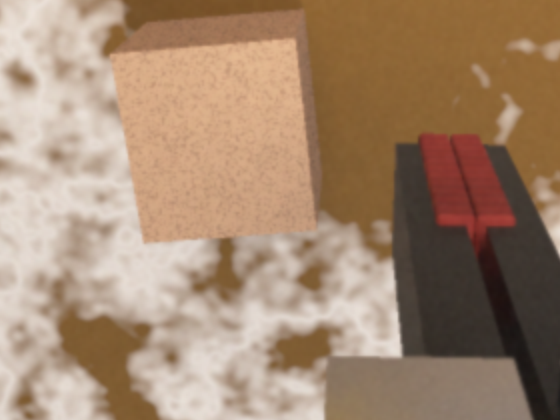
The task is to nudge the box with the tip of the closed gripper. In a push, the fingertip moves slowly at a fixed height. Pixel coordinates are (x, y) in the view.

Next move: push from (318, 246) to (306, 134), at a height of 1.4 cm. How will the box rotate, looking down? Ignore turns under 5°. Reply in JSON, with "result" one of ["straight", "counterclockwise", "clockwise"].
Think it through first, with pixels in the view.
In the view, it goes mostly up.
The center of mass is at (227, 121). Projected to the push's height, it's at (229, 115).
The push's line passes right of the center of mass.
Pushing up, right of the center of mass, turns it counterclockwise.
Answer: {"result": "counterclockwise"}
